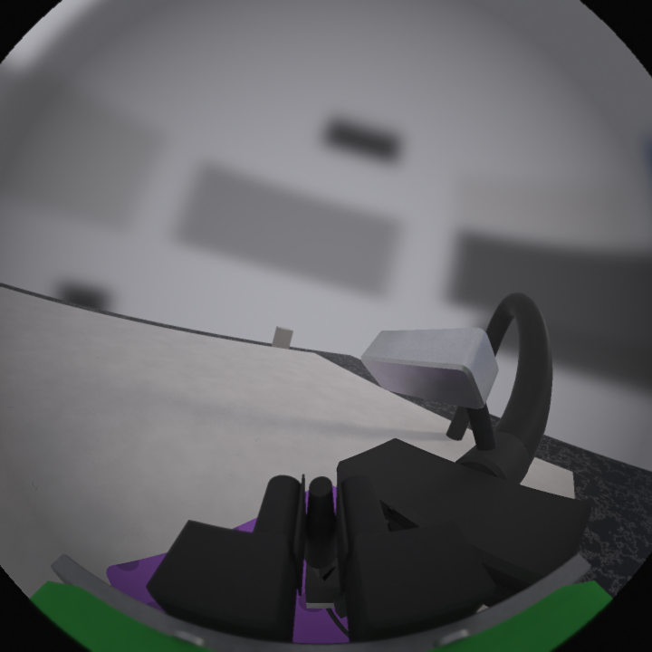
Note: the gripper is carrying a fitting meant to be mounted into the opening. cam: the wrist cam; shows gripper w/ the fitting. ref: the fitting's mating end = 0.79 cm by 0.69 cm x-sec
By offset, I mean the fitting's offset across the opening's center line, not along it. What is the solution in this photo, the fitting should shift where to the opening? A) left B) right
B
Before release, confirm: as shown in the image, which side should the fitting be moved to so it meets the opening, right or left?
Right
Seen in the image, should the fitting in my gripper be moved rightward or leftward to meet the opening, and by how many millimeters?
Rightward, 1.5 mm
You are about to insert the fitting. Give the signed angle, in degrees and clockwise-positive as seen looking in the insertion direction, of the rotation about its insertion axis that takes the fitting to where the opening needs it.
-8°
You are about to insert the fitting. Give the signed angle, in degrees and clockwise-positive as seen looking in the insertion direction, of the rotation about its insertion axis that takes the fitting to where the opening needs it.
-8°
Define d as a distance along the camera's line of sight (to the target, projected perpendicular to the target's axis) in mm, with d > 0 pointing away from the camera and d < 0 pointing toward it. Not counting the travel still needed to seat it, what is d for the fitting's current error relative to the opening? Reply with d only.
-4.6
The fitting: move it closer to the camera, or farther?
Farther
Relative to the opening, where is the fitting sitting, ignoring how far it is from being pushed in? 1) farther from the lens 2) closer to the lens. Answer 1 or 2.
2
